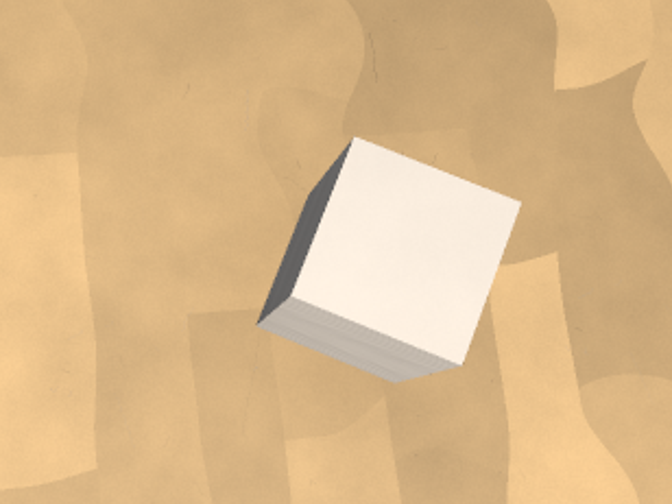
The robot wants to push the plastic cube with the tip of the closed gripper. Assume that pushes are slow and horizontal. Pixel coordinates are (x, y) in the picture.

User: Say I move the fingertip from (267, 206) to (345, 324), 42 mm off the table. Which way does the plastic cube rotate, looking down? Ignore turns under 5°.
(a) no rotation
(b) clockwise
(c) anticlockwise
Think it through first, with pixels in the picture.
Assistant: In the picture, it goes mostly down.
The center of mass is at (376, 270). Projected to the push's height, it's at (396, 256).
The push's line passes left of the center of mass.
Pushing down, left of the center of mass, turns it counterclockwise.
Answer: c
